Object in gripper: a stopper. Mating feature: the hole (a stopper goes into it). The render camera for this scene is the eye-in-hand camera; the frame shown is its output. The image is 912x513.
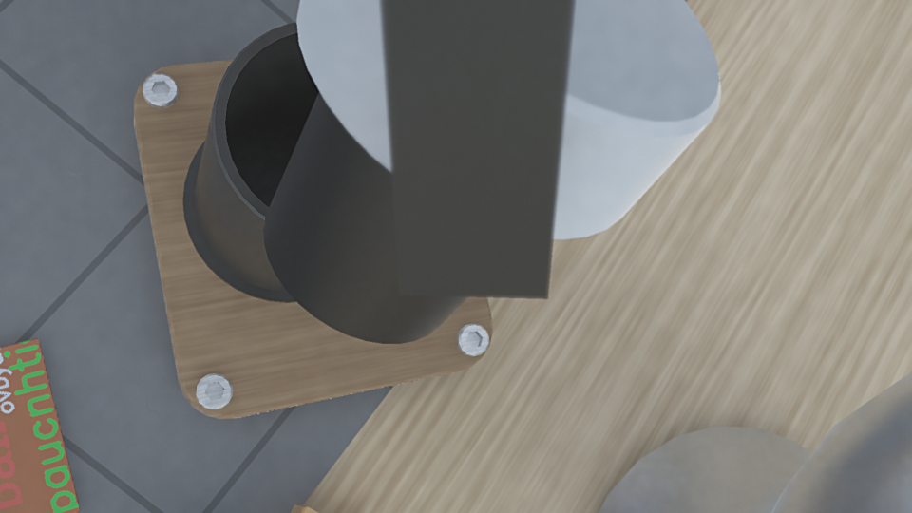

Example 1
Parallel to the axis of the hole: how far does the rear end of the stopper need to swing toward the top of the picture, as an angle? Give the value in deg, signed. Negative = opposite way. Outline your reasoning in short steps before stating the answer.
Leading end at [362, 257]
10 mm back along its center line: [396, 207]
If it were straight, that would be at [380, 241]
The difference has a component of 38.0 px toward the top of the picture
At about 8.03 px/mm, that's 38.0 / 8.03 = 4.7 mm
Its rear end leans asin(4.7 / 10) = 28° that way, so its leading end points toward the bottom of the picture
Answer: -28
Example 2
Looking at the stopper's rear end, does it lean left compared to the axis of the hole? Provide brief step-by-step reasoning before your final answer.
Leading end at [362, 257]
10 mm back along its center line: [396, 207]
If it were straight, that would be at [380, 241]
The difference has a component of 18.3 px right
At about 8.04 px/mm, that's 18.3 / 8.04 = 2.3 mm
Its rear end leans asin(2.3 / 10) = 13° that way, so its leading end points left
Answer: no
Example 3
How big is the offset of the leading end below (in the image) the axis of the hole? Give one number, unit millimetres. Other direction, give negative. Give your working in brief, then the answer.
Leading end at [362, 257], hole at [332, 128]
Gap along the axis ≈ 15.6 mm
Pushed straight in, it lands at [339, 277]
Its miss has a component of 147.4 px toward the bottom of the picture
Scale that way ≈ 6.63 px/mm
Offset = 147.4 / 6.63 = 22.2 mm
Answer: 22.2
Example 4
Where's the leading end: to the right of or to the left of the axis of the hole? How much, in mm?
1.6 mm right
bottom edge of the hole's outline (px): [329, 230]
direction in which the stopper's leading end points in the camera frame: [-0.48, 0.61, 0.63]
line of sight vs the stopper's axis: 47°
